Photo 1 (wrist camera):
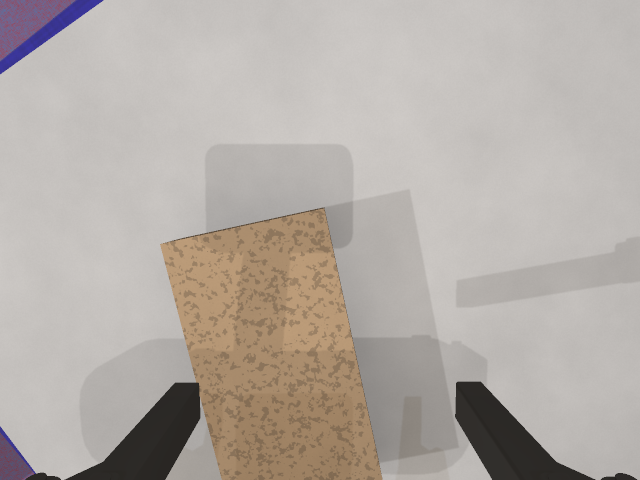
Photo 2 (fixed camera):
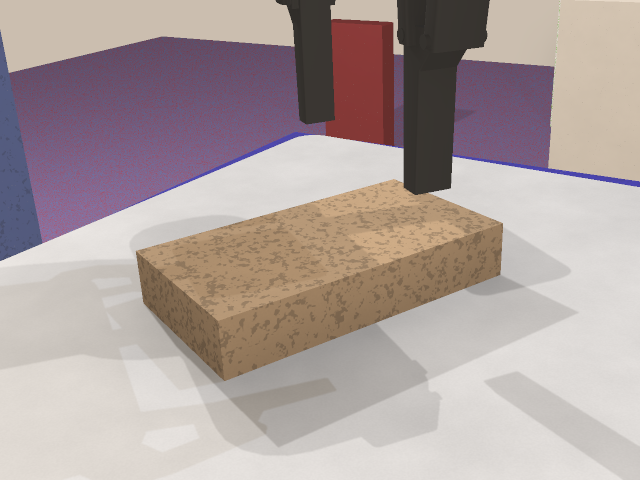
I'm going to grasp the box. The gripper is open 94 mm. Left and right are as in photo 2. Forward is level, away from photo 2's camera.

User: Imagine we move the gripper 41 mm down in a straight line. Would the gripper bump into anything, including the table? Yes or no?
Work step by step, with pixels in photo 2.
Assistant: Path of the gripper's tip: [364, 149] to [366, 241]
Height above the table: 73 mm to 31 mm
Nothing is in the way.
Answer: No
